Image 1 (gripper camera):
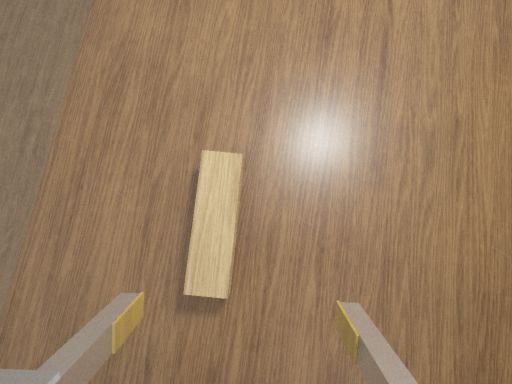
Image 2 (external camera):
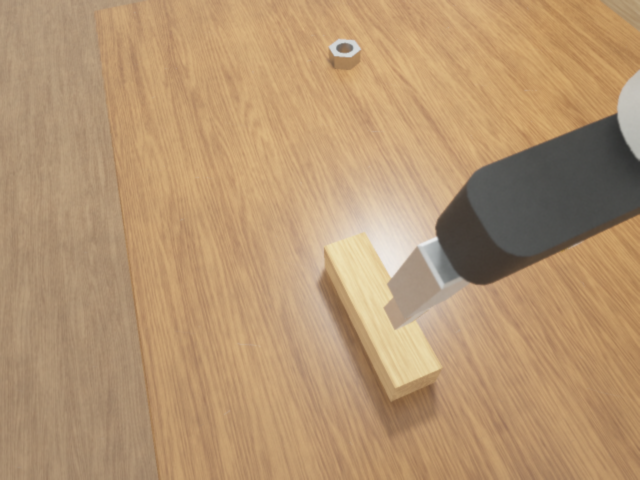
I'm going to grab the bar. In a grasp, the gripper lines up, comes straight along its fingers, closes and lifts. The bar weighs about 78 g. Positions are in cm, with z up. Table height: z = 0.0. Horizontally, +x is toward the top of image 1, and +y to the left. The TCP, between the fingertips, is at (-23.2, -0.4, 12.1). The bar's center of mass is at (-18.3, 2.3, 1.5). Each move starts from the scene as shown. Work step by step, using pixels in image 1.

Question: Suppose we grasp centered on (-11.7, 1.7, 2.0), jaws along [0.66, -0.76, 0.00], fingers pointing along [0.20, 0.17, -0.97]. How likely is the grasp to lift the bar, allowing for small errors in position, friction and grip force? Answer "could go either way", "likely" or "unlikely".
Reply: Open fingertips: (182, 183) and (262, 118)
Their height above the table: 2.0 cm
Way in: clear.
The fingers overlap it by 1.2 cm from their tips.
They meet a corner or a slope.
That's too steep for friction to hold.
Answer: unlikely

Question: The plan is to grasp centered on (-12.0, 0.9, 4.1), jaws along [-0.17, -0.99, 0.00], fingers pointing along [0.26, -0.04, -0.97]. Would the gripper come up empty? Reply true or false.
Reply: Open fingertips: (174, 135) and (286, 153)
Their height above the table: 4.1 cm
Way in: clear.
Between the pads: nothing. They close 1.0 cm short of it.
Answer: true

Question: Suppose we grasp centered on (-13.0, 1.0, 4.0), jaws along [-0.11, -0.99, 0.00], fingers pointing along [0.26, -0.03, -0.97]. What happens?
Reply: Open fingertips: (172, 151) and (285, 163)
Their height above the table: 4.0 cm
Way in: clear.
Between the pads: nothing. They close 0.8 cm short of it.
Answer: The fingers miss it, and close on air.

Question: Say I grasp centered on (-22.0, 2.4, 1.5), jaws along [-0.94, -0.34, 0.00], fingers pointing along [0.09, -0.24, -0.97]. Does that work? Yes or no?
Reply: Open fingertips: (196, 214) and (231, 320)
Their height above the table: 1.5 cm
Way in: a finger hits the bar at (194, 211).
Answer: No

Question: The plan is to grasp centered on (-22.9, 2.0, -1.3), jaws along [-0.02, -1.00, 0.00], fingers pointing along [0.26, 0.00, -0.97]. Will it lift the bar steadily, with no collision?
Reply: Open fingertips: (171, 272) and (271, 273)
Their height above the table: -1.3 cm
Way in: a finger hits the table at (165, 284).
Answer: No.
